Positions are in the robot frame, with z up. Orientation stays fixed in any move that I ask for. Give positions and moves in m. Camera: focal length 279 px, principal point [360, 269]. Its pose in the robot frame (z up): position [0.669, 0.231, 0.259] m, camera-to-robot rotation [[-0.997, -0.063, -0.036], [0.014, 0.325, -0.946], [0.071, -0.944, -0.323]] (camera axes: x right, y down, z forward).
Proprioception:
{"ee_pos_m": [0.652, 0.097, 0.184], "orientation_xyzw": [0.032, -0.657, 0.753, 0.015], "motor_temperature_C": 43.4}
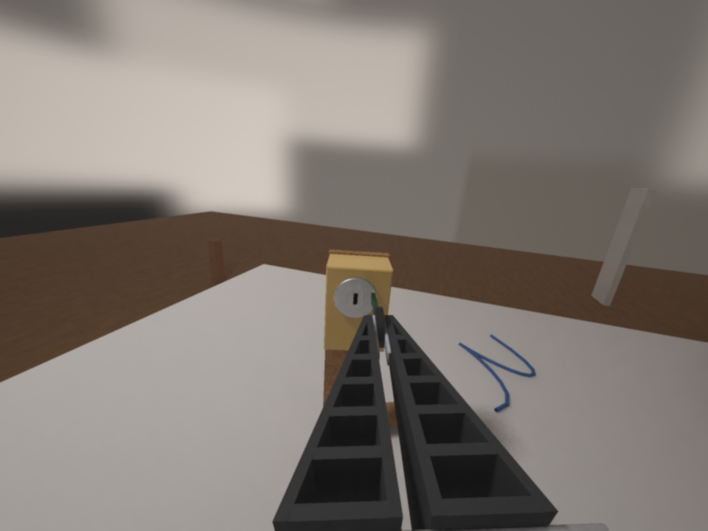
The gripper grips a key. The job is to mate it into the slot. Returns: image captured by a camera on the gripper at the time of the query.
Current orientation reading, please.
[0.032, -0.657, 0.753, 0.015]
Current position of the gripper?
[0.652, 0.097, 0.184]
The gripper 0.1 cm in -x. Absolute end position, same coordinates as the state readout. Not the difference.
[0.651, 0.097, 0.184]
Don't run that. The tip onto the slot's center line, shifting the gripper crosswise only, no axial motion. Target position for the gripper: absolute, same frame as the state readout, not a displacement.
[0.663, 0.097, 0.177]
